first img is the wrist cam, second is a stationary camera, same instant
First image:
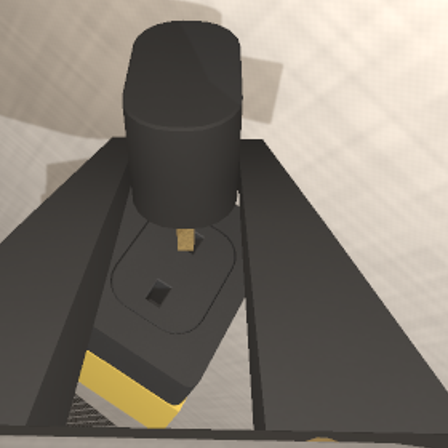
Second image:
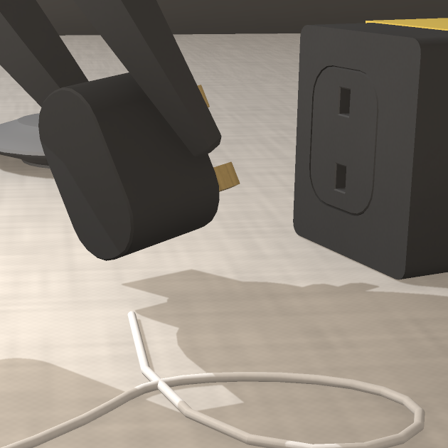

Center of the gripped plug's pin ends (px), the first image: (188, 210)
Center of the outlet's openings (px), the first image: (175, 266)
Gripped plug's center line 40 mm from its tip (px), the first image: (185, 89)
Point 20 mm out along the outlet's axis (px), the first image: (188, 238)
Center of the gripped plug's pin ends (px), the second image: (217, 136)
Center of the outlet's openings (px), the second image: (341, 140)
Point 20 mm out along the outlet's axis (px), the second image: (281, 145)
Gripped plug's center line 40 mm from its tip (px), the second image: (101, 170)
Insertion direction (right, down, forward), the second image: [0.91, -0.12, 0.40]
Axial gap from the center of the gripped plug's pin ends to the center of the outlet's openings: 42 mm
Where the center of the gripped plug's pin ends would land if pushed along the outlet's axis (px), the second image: (347, 125)
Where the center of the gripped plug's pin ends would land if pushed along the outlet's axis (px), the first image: (162, 273)
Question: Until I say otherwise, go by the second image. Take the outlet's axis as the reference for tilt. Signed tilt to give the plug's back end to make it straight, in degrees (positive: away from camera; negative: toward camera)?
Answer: +16°
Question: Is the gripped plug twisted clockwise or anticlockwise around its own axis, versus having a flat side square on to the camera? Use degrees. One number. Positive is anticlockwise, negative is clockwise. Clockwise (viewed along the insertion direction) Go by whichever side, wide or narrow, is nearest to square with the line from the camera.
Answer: 8
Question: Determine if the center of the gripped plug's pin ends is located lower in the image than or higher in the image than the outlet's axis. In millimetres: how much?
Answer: Higher, 4 mm
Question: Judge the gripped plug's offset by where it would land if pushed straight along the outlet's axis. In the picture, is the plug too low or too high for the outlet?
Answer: It's too high in the picture.
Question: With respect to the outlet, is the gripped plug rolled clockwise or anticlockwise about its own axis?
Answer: Anticlockwise
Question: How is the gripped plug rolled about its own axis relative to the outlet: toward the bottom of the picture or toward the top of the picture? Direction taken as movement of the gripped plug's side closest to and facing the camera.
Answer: Up
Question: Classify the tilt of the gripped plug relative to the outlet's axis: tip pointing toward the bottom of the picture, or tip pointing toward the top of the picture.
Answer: Up
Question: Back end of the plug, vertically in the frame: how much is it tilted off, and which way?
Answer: 9°, down
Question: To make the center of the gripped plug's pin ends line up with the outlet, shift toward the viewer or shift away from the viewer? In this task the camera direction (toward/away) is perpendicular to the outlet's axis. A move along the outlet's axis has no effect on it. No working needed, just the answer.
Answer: Away
